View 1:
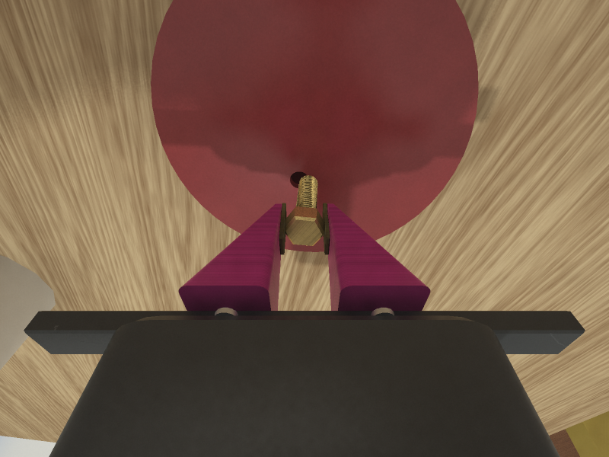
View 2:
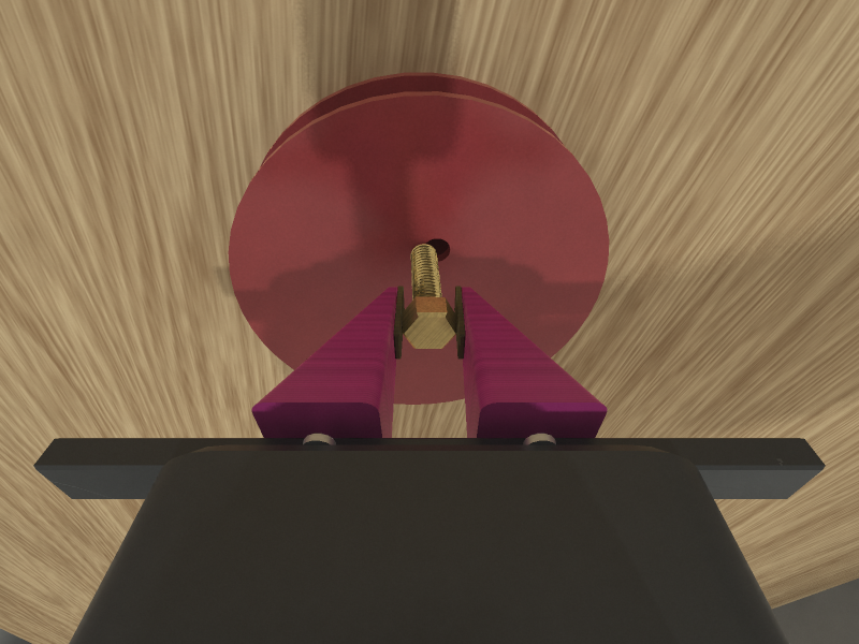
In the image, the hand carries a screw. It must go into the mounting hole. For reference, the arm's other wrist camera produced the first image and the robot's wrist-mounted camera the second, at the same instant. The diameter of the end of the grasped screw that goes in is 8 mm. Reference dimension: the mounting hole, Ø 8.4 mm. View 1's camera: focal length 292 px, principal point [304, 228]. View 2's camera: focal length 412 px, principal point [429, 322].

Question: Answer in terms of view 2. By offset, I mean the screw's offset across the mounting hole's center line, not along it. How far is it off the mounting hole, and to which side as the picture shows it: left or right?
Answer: 4.0 mm to the left
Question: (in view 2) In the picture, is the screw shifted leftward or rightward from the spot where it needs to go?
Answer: It's shifted leftward.
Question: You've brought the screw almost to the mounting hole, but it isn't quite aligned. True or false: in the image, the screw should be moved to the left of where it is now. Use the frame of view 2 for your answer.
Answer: False
